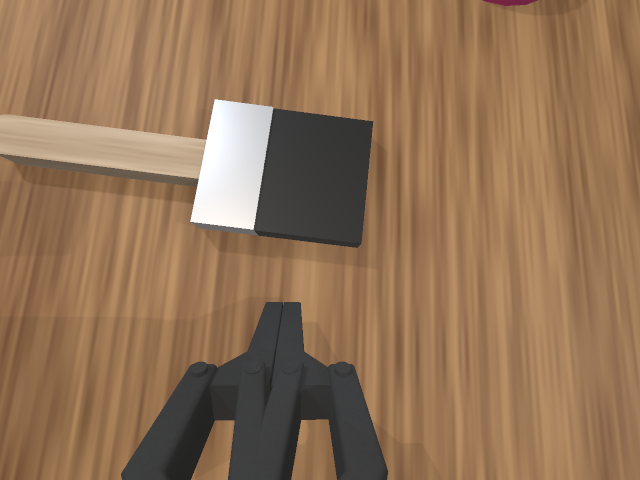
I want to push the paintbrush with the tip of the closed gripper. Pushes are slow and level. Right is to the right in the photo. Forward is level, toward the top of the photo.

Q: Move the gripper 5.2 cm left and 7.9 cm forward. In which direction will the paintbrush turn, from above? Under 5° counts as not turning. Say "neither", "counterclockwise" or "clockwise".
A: clockwise

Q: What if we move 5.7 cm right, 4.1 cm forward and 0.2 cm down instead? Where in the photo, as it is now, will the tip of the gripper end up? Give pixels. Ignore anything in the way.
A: (413, 221)
